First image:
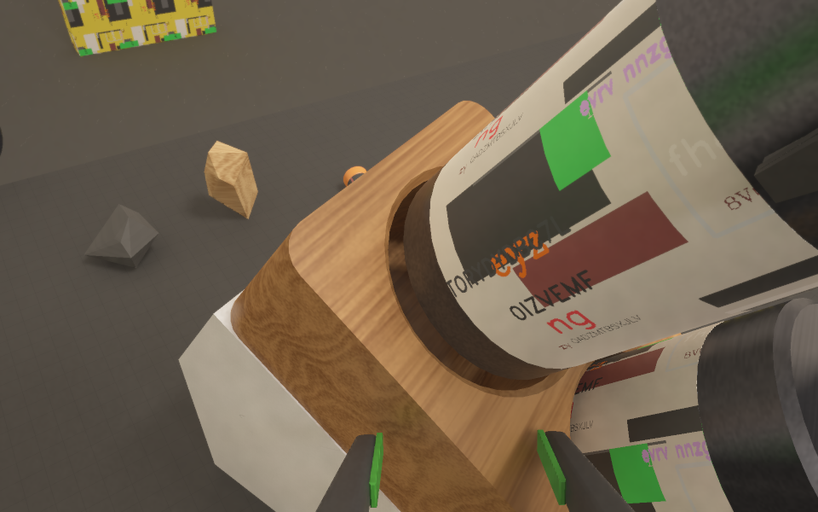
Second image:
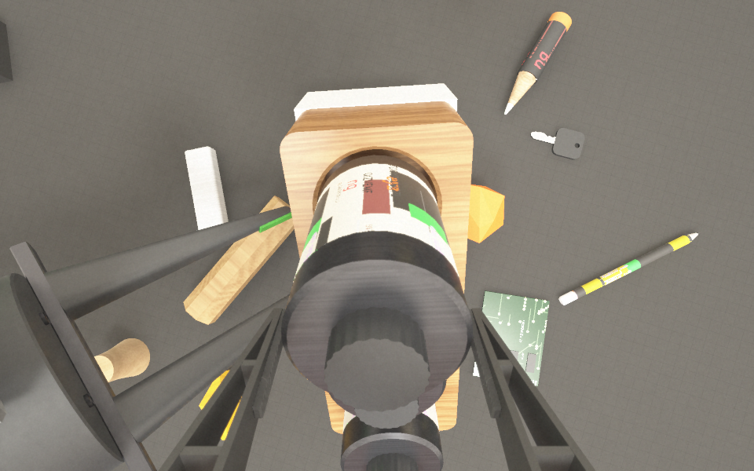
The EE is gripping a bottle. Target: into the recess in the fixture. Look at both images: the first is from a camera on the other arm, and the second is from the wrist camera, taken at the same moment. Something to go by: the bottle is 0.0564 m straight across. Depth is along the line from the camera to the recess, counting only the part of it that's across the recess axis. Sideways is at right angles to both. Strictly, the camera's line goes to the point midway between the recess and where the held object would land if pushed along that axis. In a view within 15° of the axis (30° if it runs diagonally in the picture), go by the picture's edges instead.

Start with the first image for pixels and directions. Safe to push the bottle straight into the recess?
Yes. It's lined up and straight, so guide it straight in.
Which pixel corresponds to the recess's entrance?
(492, 272)
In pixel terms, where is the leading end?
(495, 270)
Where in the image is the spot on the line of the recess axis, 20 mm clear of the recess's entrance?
(548, 240)
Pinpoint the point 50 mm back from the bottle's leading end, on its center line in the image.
(667, 169)
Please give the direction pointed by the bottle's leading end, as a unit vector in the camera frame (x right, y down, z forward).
[-0.51, 0.39, 0.77]
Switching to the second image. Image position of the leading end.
(377, 210)
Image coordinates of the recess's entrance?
(377, 209)
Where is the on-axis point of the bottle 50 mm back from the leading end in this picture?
(377, 269)
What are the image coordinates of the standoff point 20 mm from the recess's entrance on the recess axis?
(377, 229)
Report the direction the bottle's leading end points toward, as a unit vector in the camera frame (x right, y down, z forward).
[0.00, -0.50, 0.87]
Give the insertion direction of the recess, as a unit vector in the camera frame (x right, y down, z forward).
[0.00, -0.50, 0.87]
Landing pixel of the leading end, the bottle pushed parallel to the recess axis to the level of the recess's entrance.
(377, 209)
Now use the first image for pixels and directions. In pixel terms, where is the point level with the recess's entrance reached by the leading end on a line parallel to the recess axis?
(492, 272)
